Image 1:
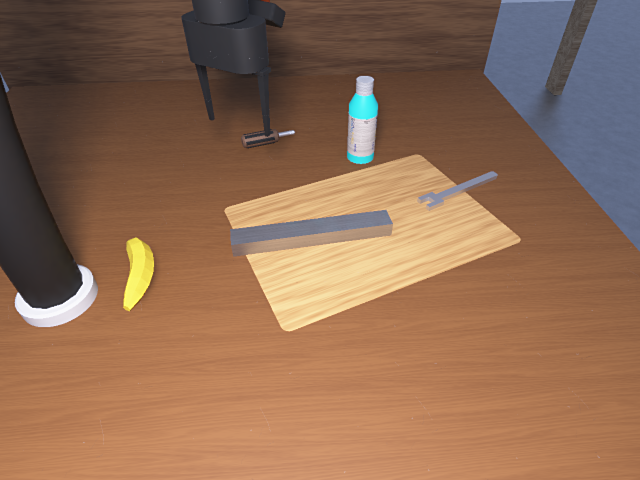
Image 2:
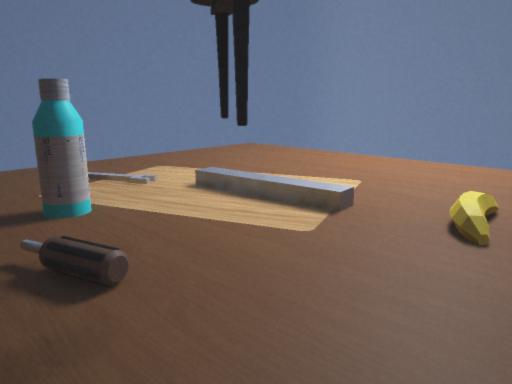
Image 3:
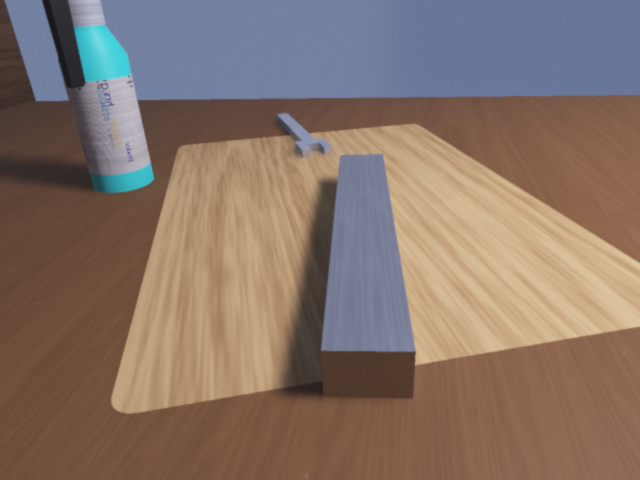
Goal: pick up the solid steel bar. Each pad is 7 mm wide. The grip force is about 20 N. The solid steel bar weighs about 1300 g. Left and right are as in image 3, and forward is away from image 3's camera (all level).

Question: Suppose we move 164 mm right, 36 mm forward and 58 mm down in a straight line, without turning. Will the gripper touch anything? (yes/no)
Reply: no
